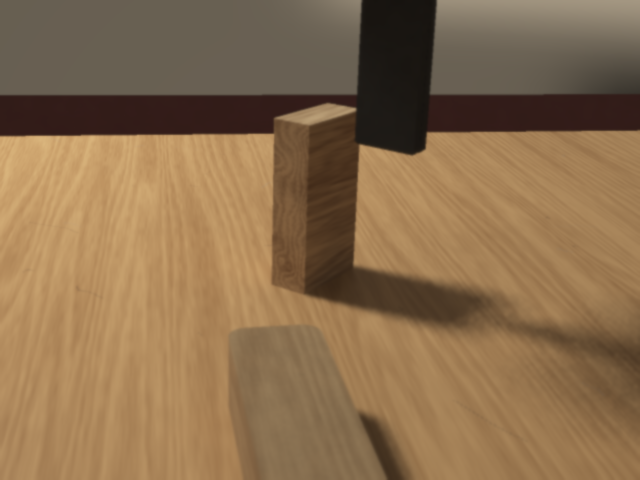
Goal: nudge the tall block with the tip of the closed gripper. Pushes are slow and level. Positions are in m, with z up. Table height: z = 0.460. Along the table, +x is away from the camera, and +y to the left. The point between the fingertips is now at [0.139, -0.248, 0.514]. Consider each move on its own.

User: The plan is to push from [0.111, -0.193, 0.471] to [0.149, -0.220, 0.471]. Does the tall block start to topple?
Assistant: No

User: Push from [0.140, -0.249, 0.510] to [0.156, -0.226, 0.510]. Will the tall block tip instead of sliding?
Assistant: Yes.

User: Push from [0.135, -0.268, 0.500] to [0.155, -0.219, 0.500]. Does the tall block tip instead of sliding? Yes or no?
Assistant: Yes

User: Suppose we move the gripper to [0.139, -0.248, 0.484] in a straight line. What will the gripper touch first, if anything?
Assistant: Nothing
